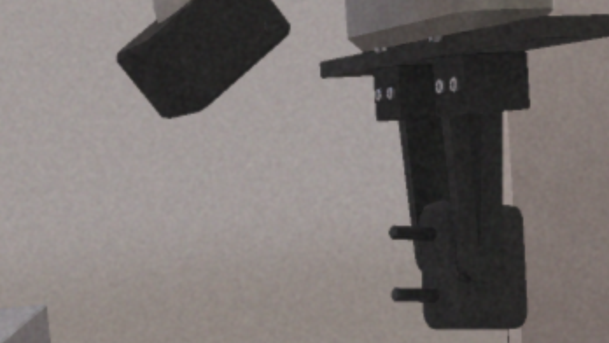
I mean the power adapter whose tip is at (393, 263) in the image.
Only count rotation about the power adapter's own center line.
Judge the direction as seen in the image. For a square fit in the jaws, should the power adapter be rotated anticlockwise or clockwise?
clockwise
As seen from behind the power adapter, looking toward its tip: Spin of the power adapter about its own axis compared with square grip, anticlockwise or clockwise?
clockwise
